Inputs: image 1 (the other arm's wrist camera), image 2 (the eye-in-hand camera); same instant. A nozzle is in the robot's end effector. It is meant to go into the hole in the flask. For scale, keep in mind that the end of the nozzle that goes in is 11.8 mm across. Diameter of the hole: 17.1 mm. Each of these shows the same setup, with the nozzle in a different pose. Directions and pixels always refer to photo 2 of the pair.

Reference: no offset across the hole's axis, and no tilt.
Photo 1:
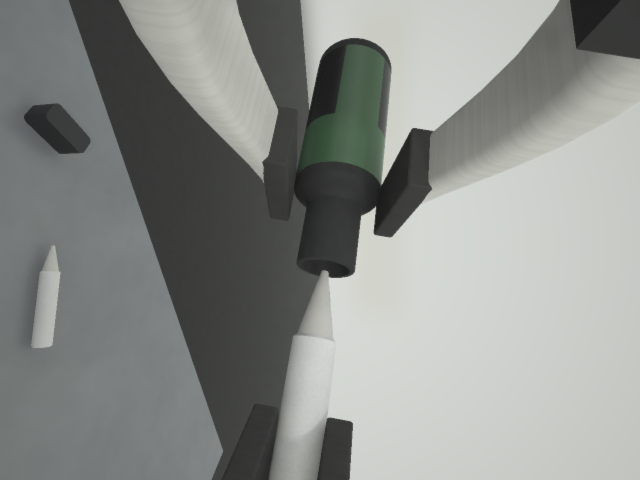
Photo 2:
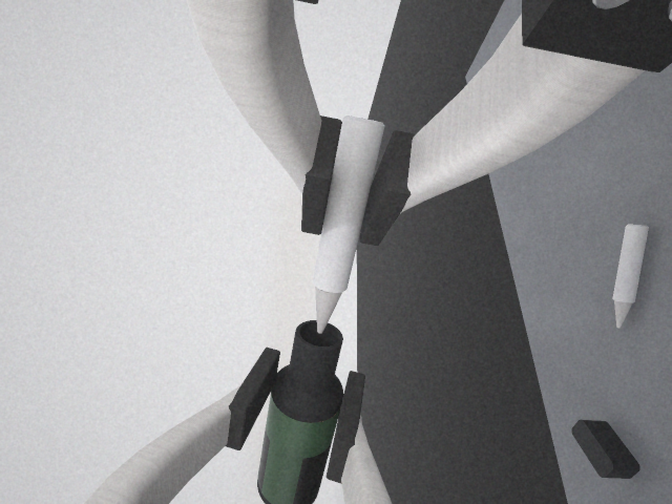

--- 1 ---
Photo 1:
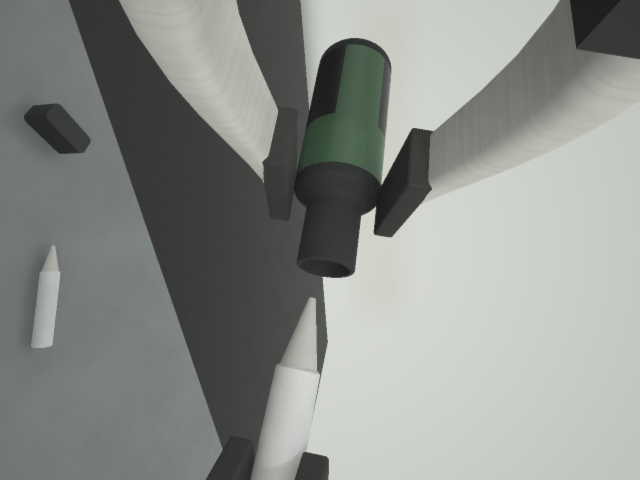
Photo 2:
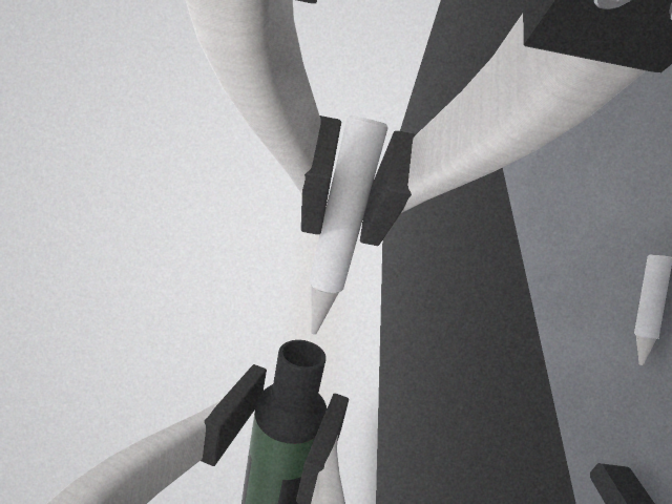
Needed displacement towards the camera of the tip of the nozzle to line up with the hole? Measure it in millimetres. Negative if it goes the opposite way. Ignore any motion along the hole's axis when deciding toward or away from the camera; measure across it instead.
0.5
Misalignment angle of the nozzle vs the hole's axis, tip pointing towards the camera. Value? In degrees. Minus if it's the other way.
0
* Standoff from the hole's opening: 10.8 mm

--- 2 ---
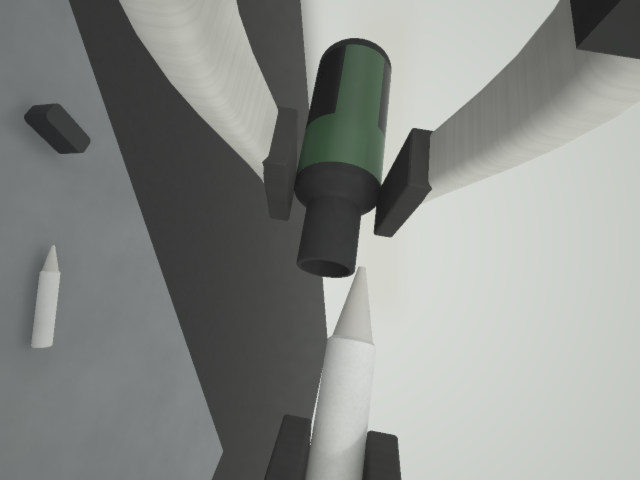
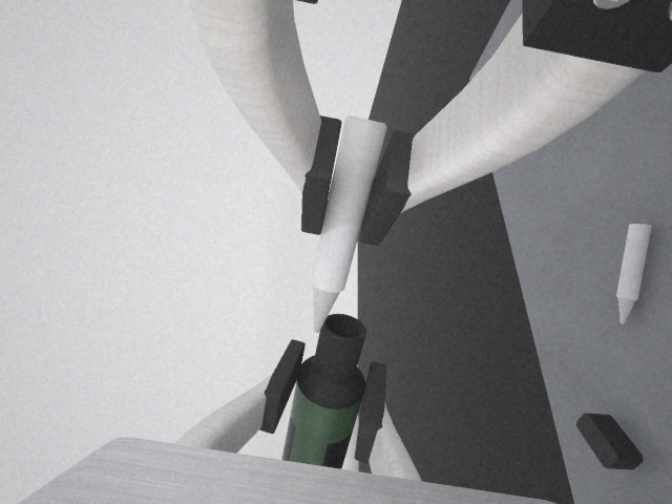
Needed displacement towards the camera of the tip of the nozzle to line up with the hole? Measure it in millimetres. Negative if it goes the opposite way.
-10.9
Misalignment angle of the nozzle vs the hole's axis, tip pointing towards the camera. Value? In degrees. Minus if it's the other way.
0
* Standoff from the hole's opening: 1.4 mm
